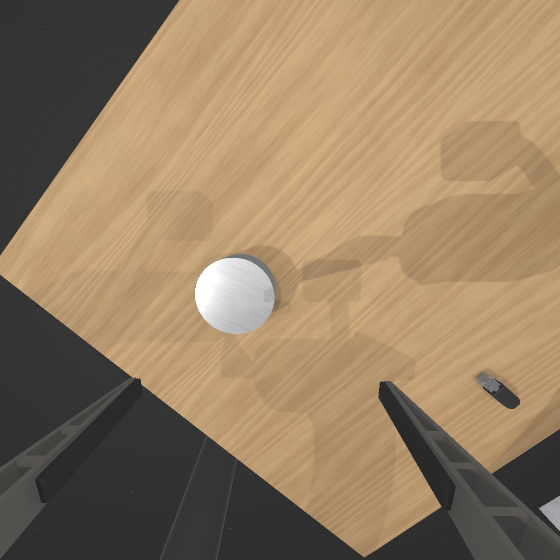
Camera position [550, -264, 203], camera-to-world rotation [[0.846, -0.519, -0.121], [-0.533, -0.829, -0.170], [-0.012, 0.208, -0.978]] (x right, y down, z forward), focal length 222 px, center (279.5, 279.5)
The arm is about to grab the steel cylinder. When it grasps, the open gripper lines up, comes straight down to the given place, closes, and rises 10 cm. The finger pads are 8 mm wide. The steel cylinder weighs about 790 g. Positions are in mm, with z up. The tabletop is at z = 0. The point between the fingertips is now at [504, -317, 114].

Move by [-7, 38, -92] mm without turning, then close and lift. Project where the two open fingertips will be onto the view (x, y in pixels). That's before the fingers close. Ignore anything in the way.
[174, 281] and [303, 282]

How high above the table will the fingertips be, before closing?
22 mm

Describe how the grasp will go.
It's held firmly, and lifts cleanly.

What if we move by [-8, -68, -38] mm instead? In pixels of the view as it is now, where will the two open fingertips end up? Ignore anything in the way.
[231, 428] and [391, 430]

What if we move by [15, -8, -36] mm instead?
[205, 344] and [381, 346]
